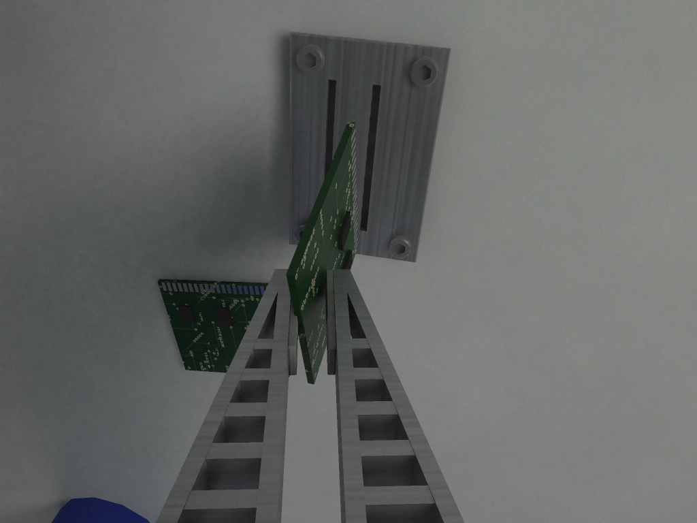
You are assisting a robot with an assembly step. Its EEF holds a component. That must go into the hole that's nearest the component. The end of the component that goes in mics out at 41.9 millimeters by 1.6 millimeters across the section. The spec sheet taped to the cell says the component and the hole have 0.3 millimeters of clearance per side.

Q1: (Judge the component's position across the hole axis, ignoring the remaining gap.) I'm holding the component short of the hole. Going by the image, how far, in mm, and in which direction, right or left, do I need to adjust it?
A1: 1.5 mm, right
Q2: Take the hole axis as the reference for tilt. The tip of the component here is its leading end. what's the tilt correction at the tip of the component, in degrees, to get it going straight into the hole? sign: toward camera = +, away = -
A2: -19.7°
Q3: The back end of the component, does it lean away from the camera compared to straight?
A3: Yes
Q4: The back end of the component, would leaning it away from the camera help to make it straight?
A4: No
